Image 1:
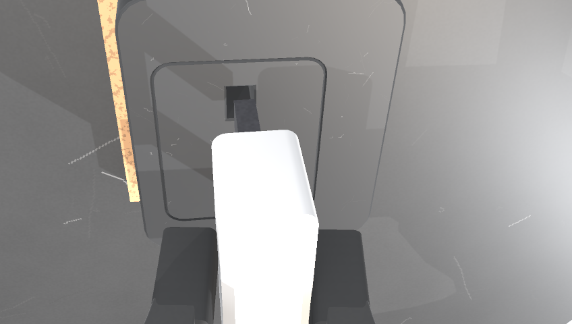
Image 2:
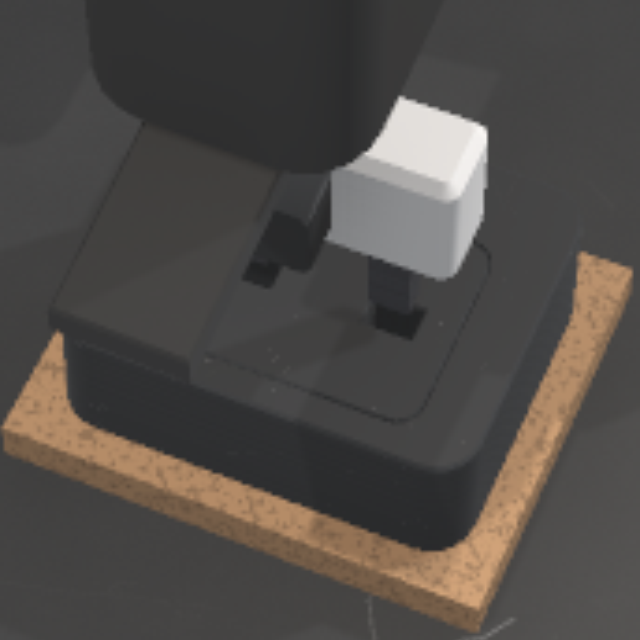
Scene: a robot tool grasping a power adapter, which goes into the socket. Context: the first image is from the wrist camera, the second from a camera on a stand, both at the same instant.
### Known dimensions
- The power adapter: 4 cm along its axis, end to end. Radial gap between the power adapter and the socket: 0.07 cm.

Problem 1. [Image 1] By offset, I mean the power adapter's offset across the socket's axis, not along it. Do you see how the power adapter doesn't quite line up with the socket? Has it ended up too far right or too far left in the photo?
It's ended up too far right.

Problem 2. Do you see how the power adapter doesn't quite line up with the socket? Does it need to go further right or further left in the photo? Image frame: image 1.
It needs to go further left.
